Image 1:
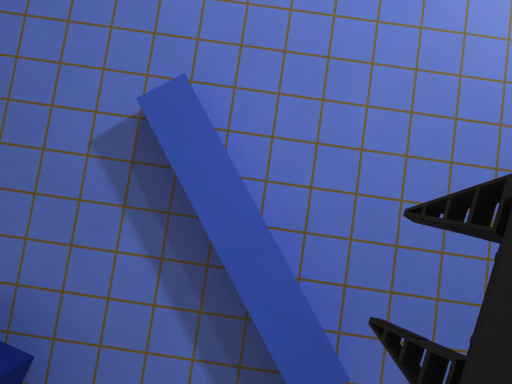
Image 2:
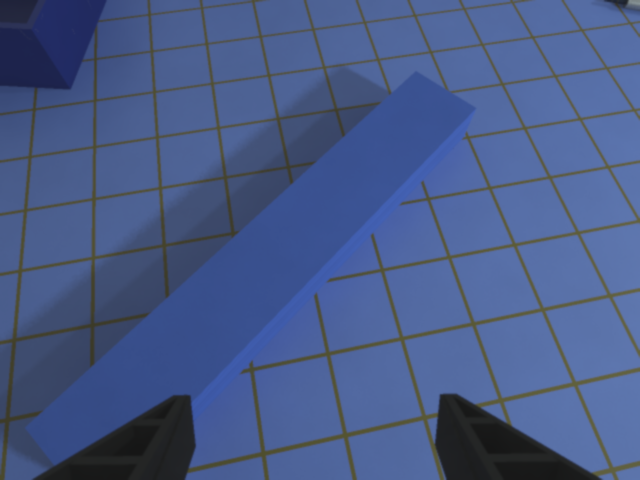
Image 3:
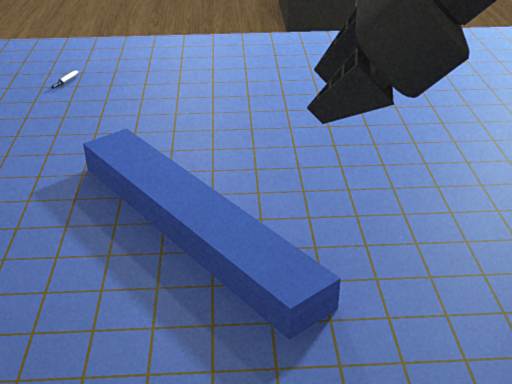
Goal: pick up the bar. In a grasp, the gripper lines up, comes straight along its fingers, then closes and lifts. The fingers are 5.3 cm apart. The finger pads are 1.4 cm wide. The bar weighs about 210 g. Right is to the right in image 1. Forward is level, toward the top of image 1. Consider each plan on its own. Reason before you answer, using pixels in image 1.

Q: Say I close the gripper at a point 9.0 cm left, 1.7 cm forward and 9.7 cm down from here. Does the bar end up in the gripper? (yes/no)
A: Open fingertips: (217, 267) and (241, 200)
Their height above the table: 0.6 cm
Way in: a finger hits the bar at (250, 286).
Answer: no

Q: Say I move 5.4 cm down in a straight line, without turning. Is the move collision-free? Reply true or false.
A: Path of the gripper's tip: (392, 268) to (365, 260)
Height above the table: 10.4 cm to 5.0 cm
Nothing is in the way.
Answer: true

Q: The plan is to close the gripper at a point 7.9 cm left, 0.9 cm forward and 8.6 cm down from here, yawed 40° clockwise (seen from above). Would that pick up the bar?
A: Open fingertips: (211, 264) and (275, 226)
Their height above the table: 1.7 cm
Way in: clear.
The fingers overlap it by 1.7 cm from their tips.
Width at the pads: 3.9 cm
Once gripped, the pads press on it head-on.
Weight: about 210 g
Center of mass: (240, 234)
The pads can hold that.
Answer: Yes.

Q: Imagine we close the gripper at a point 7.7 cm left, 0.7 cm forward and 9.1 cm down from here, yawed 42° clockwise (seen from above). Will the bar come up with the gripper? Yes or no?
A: Open fingertips: (215, 265) and (279, 230)
Their height above the table: 1.2 cm
Way in: clear.
The fingers overlap it by 2.4 cm from their tips.
Width at the pads: 3.9 cm
Once gripped, the pads press on it head-on.
Weight: about 210 g
Center of mass: (240, 234)
The pads can hold that.
Answer: Yes

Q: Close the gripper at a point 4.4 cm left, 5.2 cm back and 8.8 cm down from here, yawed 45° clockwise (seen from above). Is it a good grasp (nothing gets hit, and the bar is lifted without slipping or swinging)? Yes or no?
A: Open fingertips: (259, 348) and (326, 315)
Their height above the table: 1.6 cm
Way in: clear.
The fingers overlap it by 1.9 cm from their tips.
Width at the pads: 4.0 cm
Once gripped, the pads press on it head-on.
Weight: about 210 g
Center of mass: (240, 234)
The pads can hold that.
Answer: Yes

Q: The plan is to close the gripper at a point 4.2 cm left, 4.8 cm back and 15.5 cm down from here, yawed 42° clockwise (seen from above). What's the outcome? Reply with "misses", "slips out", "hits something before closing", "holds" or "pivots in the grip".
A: Open fingertips: (261, 323) and (315, 294)
Their height above the table: -5.1 cm
Way in: a finger hits the table at (367, 376).
Answer: hits something before closing

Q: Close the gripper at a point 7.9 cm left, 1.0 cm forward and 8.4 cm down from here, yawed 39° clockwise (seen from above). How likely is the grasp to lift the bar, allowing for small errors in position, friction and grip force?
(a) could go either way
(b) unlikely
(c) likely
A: Open fingertips: (211, 263) and (274, 224)
Their height above the table: 2.0 cm
Way in: clear.
The fingers overlap it by 1.3 cm from their tips.
Width at the pads: 3.9 cm
Once gripped, the pads press on it head-on.
Weight: about 210 g
Center of mass: (240, 234)
The pads can hold that.
Answer: c

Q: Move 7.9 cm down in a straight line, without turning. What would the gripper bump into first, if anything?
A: Path of the gripper's tip: (392, 268) to (356, 258)
Height above the table: 10.4 cm to 2.4 cm
Nothing is in the way.
Answer: Nothing
